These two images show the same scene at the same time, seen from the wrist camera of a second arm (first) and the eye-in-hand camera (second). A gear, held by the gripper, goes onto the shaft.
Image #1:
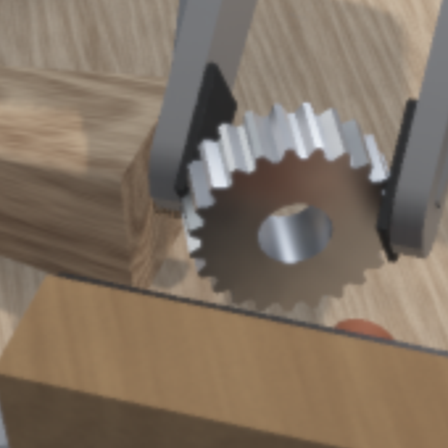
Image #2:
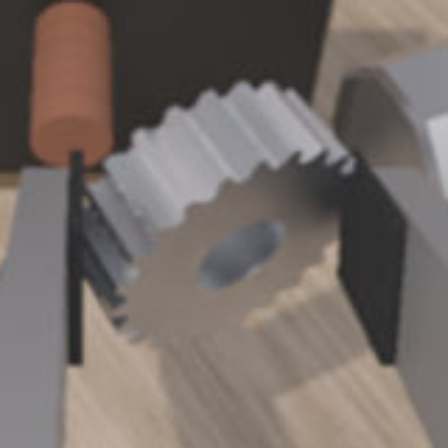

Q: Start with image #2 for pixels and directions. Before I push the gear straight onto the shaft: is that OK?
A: No. Tilt the gear's rear end 27° left and 2° closer to the camera, pivoting on its leading end. Shift the gear 14 mm left and 6 mm farther from the camera. Then slide it straight on.
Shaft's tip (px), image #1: [363, 344]
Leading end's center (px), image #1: [295, 233]
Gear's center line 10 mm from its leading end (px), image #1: [284, 190]
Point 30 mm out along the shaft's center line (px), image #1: [414, 211]
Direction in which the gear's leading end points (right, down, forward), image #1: [0.21, 0.74, -0.64]
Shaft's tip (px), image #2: [71, 142]
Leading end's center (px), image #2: [192, 187]
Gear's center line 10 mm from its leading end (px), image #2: [239, 252]
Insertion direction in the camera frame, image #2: [0.00, -0.72, 0.69]
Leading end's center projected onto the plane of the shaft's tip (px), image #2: [185, 105]
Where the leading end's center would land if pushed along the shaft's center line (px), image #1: [269, 291]

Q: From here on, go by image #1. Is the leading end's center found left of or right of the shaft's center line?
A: Left

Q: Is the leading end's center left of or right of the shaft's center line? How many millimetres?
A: Left, 15 mm
